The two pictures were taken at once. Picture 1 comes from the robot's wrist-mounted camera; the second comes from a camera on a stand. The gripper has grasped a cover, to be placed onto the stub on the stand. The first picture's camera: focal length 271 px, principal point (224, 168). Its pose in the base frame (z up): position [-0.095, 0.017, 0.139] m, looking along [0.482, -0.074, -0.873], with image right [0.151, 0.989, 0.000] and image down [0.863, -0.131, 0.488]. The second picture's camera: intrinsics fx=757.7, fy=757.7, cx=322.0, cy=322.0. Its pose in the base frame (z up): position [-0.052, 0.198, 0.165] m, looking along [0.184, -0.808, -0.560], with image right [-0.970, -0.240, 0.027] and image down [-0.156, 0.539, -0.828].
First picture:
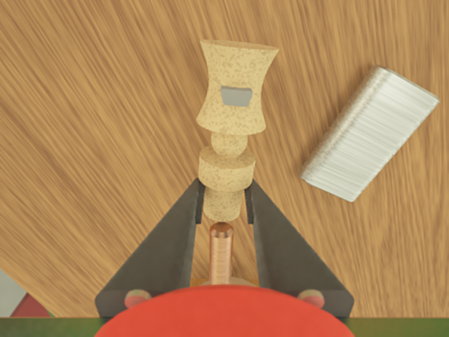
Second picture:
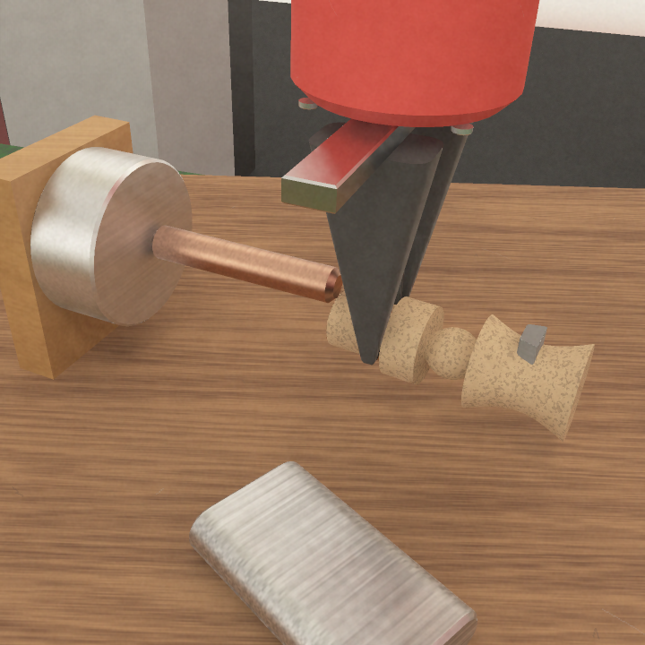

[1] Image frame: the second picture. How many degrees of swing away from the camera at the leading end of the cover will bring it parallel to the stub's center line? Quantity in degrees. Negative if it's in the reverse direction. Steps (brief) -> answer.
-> If it were straight, the cover would be seen about 72° from end-on
It's seen about 69° from end-on
Its back end leans 72 - 69 = 3° toward the camera, so its leading end points away from the camera
=> -3

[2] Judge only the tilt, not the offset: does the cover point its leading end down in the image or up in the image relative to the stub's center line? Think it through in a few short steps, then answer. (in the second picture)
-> Leading end at (338, 317)
50 mm back along its center line: (491, 365)
If it were straight, that would be at (494, 359)
The difference has a component of 6.7 px down in the image
At about 3.41 px/mm, that's 6.7 / 3.41 = 2.0 mm
Its back end leans asin(2.0 / 50) = 2° that way, so its leading end points up in the image
=> up

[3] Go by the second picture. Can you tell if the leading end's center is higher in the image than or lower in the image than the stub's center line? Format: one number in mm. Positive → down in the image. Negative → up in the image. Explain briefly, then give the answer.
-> Leading end at (338, 317), stub at (337, 286)
Gap along the axis ≈ 0.7 mm
Pushed straight on, it lands at (336, 316)
Its miss has a component of 29.4 px down in the image
Scale that way ≈ 3.21 px/mm
Offset = 29.4 / 3.21 = 9.2 mm
=> 9.2

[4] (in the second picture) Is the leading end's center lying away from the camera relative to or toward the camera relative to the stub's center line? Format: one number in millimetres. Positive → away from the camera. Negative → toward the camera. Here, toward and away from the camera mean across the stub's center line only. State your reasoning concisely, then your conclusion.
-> The second picture: leading end at (338, 317), stub at (337, 286)
The first picture: leading end at (221, 210), stub at (221, 226)
Let g be the gap along the axis, d the offset away from the second picture's camera, and s the offset downward in the second picture
s ≈ 9.2 mm
In the second picture it looks 2.7 mm out along the axis: 0.95 g + 0.32 d - 0.01 s = 2.7
In the first picture it looks -0.3 mm across the axis (right is positive): -0.83 d + 0.56 s = -0.3
Solving: g = 0.7 mm, d = 6.6 mm
=> 6.6

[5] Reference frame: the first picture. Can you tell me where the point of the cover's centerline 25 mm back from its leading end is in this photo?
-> (226, 166)

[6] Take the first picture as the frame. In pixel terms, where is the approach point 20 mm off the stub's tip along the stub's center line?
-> (222, 190)

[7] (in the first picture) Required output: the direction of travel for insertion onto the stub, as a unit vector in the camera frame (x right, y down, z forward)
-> [-0.03, 0.87, 0.49]

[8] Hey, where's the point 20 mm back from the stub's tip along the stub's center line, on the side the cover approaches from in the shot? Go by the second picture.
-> (399, 302)

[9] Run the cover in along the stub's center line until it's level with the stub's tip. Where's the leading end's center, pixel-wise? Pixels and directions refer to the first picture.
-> (221, 211)

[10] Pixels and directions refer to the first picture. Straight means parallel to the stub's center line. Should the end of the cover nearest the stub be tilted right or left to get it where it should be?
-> right

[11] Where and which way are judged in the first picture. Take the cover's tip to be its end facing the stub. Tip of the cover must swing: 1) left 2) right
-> 2
